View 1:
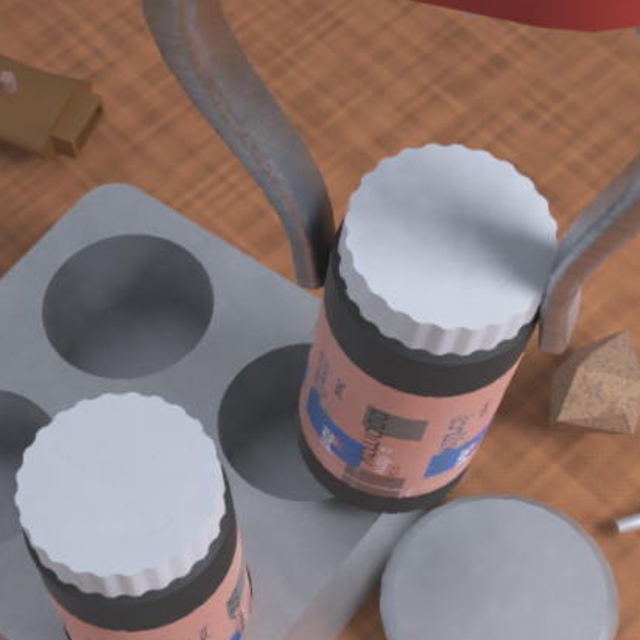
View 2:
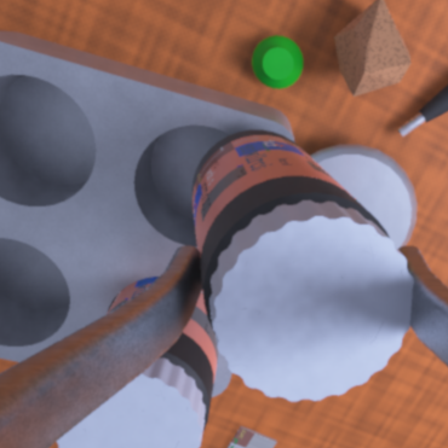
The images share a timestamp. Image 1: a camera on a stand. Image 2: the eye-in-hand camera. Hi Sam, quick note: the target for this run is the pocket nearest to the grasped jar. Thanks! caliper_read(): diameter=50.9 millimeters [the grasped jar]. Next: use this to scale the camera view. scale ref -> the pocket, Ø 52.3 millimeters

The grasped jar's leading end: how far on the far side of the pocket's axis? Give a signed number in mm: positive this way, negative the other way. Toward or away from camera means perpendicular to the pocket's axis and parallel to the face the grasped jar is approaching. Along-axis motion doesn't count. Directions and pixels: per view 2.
-6.9

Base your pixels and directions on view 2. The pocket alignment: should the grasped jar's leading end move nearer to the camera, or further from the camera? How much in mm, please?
further, 6.9 mm

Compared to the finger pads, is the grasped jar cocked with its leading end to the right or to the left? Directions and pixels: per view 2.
left

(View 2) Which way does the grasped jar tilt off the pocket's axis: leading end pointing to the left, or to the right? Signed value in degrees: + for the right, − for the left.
-9
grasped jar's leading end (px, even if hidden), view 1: [384, 432]
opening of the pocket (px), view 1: [307, 420]
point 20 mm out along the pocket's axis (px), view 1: [304, 385]
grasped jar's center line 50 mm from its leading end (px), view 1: [412, 350]
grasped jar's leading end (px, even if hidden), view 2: [255, 191]
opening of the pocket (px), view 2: [198, 188]
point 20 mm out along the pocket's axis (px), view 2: [192, 202]
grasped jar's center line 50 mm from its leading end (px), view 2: [276, 233]
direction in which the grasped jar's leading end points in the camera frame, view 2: [-0.23, -0.35, 0.91]
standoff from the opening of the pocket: 6.6 mm
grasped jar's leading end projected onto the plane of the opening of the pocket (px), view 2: [255, 187]
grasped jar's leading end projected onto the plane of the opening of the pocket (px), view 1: [384, 443]
